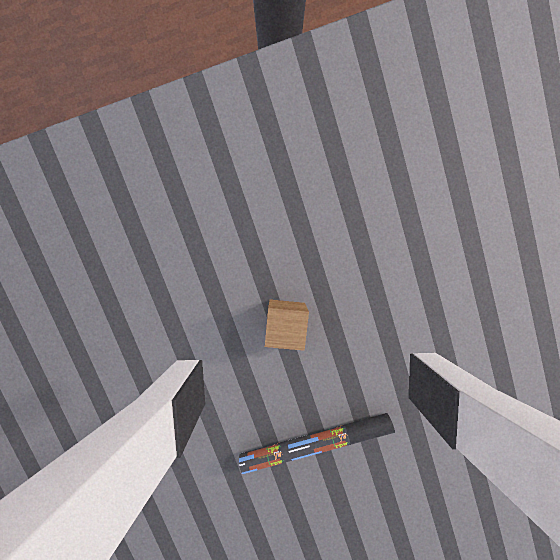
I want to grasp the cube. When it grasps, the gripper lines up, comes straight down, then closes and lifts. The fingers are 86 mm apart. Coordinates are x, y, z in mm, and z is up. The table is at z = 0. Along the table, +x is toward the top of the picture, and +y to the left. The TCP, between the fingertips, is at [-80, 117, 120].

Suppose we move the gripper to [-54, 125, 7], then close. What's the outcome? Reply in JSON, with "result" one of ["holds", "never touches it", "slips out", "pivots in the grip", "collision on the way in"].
{"result": "never touches it"}
